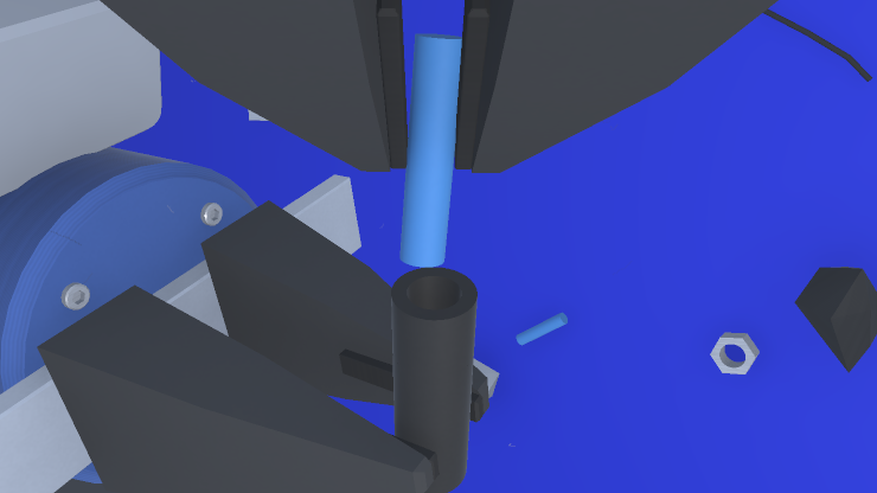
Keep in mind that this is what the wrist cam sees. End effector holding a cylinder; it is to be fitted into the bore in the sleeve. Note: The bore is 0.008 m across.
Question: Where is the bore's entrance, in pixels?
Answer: (434, 292)
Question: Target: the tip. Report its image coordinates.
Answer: (422, 258)
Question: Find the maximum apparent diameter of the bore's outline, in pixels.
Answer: 54
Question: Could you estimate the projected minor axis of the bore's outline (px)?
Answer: 33
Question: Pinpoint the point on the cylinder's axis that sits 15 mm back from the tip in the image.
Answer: (430, 150)
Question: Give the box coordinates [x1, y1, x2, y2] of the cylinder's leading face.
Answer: [399, 250, 444, 267]
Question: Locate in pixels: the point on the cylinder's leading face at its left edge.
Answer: (399, 257)
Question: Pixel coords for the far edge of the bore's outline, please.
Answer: (434, 276)
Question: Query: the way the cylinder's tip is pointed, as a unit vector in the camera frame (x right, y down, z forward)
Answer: [-0.07, 0.93, 0.37]
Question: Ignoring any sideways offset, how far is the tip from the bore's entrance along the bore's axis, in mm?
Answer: 8 mm
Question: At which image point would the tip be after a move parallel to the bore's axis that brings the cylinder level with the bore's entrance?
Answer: (421, 304)
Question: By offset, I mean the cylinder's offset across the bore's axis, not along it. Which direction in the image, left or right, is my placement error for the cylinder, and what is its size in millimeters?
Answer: Left, 2 mm
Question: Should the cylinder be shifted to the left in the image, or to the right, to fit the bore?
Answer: It should be shifted to the right.
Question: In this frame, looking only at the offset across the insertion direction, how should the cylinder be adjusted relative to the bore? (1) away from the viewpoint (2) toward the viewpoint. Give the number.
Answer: 1
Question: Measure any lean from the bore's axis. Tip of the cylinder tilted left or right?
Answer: Left
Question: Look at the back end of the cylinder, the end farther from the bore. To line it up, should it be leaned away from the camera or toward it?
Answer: Toward it
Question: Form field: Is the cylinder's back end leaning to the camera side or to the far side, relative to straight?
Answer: The back end leans 14° to the far side.
